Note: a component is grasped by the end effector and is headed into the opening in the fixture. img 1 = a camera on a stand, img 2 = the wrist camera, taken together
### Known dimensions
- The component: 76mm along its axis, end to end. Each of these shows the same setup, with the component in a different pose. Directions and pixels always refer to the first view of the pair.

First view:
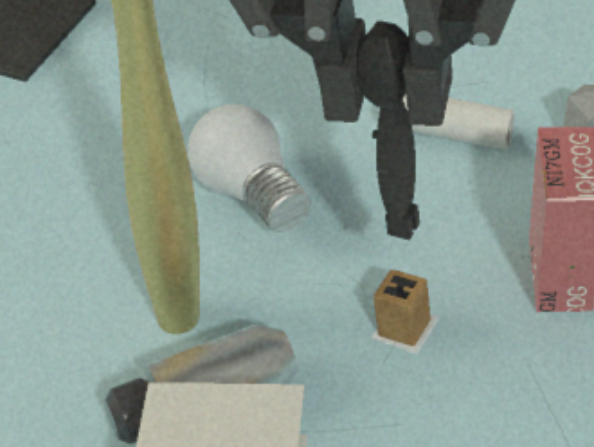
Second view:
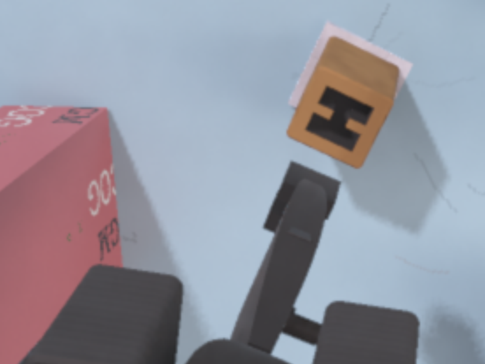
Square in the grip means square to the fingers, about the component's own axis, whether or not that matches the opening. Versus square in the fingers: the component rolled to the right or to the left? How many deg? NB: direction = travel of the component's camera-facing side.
15° left
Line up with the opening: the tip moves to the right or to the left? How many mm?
3.1 mm left
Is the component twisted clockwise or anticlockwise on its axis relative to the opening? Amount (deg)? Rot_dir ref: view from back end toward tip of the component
2° anticlockwise

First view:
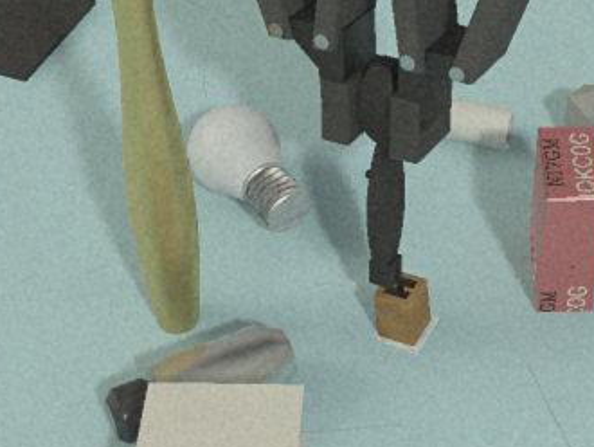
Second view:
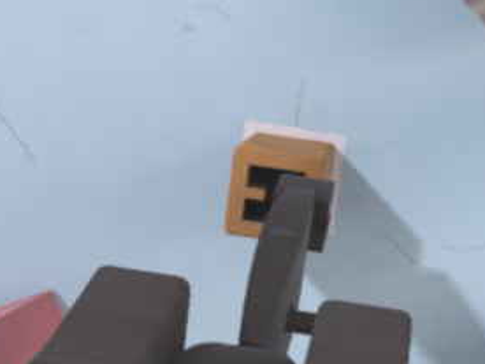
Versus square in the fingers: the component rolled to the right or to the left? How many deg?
0°
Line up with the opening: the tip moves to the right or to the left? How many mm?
4.1 mm right
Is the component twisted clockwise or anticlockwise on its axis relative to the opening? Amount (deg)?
1° clockwise

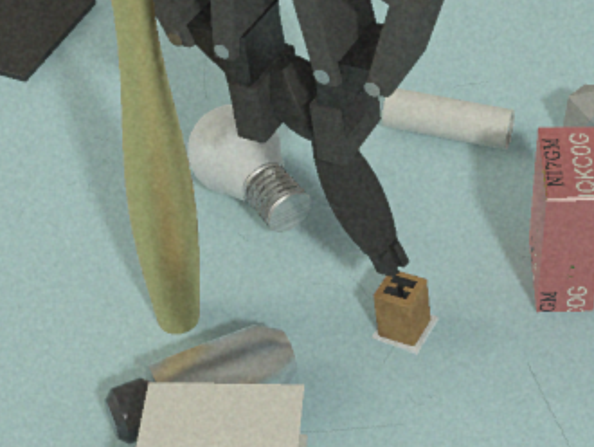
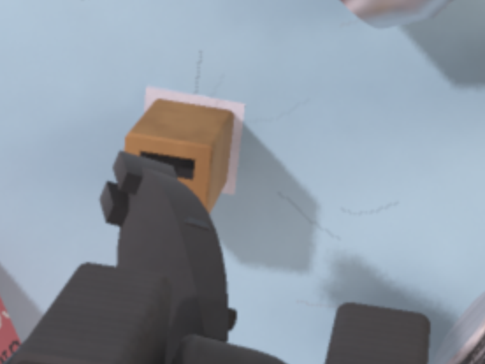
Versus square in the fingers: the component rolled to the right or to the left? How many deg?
17° left
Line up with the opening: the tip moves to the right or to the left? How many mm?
1.2 mm right
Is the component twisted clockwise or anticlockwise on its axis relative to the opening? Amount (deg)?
17° clockwise
